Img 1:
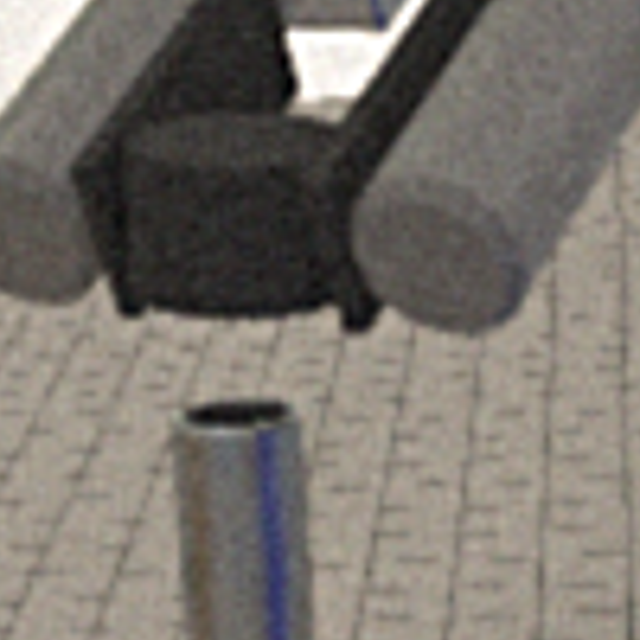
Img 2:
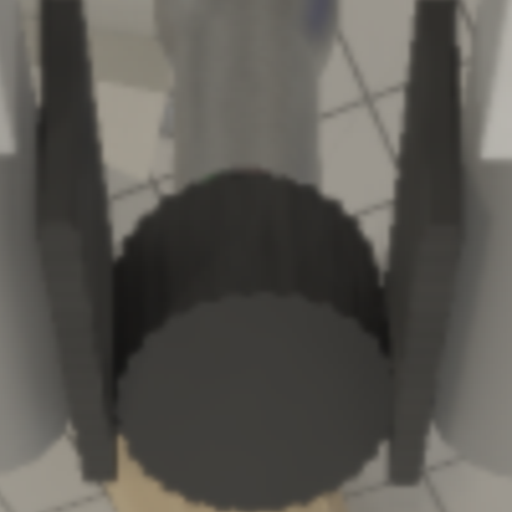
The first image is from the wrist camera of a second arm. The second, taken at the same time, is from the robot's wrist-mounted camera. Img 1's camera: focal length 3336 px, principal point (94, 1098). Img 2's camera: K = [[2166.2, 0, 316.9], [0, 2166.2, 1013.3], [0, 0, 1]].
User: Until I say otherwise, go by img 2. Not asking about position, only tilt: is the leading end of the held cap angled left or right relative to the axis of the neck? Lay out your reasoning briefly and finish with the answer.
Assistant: Leading end at (245, 290)
10 mm back along its center line: (255, 397)
If it were straight, that would be at (245, 396)
The difference has a component of 10.5 px right
At about 16.35 px/mm, that's 10.5 / 16.35 = 0.6 mm
Its rear end leans asin(0.6 / 10) = 3° that way, so its leading end points left
=> left
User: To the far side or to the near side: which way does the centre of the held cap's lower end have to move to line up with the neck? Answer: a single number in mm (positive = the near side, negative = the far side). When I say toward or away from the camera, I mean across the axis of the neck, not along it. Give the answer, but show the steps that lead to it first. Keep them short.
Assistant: Img 2: leading end at (245, 290), neck at (247, 235)
Img 1: leading end at (244, 288), neck at (236, 413)
Let g be the gap along the axis, d the offset away from img 2's camera, and s the offset to the right in img 2
s ≈ -0.1 mm
In img 2 it looks 3.3 mm out along the axis: 0.59 g + 0.8 d = 3.3
In img 1 it looks 9.2 mm out along the axis: 0.96 g - 0.23 d - 0.14 s = 9.2
Solving: g = 9.0 mm, d = -2.5 mm
=> -2.5
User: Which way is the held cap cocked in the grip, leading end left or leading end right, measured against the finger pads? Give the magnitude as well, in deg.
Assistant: left, 4°
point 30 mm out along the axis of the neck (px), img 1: (211, 3)
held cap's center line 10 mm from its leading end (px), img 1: (243, 154)
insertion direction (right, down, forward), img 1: [0.08, 0.89, 0.45]
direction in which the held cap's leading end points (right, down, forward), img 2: [-0.08, -0.84, 0.54]
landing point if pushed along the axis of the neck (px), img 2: (245, 203)
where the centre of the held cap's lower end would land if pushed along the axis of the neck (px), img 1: (251, 405)
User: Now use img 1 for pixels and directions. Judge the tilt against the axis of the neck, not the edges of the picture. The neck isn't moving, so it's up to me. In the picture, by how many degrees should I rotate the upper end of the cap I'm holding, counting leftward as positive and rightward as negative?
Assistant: 3°
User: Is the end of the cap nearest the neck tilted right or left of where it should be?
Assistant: left
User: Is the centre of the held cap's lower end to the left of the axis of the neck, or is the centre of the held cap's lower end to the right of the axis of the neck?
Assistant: right
